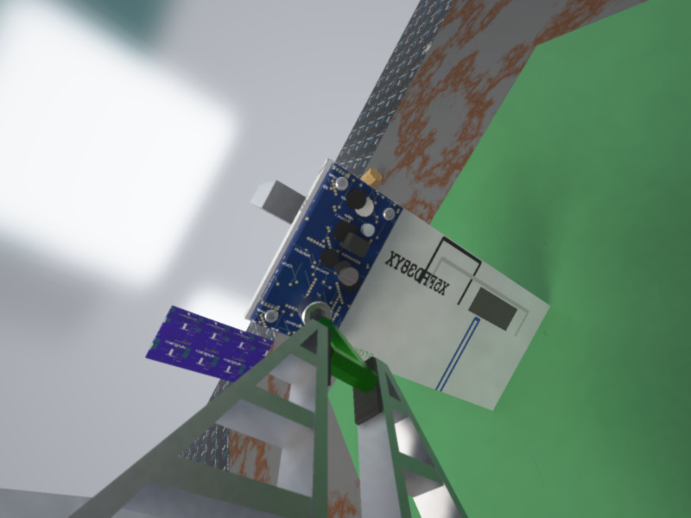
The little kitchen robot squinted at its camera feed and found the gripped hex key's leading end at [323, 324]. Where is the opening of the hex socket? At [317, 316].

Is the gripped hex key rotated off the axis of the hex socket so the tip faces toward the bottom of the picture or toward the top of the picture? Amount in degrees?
0°

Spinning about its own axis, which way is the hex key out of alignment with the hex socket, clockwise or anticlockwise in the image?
It's out clockwise.

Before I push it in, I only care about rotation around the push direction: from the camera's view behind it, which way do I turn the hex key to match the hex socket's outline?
Counterclockwise

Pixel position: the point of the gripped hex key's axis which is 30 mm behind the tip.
[356, 370]

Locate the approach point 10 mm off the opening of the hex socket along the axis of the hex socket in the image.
[325, 327]

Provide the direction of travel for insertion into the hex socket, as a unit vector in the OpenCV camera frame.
[-0.35, -0.20, 0.92]

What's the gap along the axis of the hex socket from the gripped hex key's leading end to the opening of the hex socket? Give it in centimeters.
0.76 cm

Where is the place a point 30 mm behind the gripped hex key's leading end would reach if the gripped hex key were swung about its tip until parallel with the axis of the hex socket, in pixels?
[357, 370]

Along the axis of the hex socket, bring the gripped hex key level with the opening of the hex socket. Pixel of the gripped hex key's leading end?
[317, 315]

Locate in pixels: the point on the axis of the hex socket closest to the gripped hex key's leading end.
[323, 324]
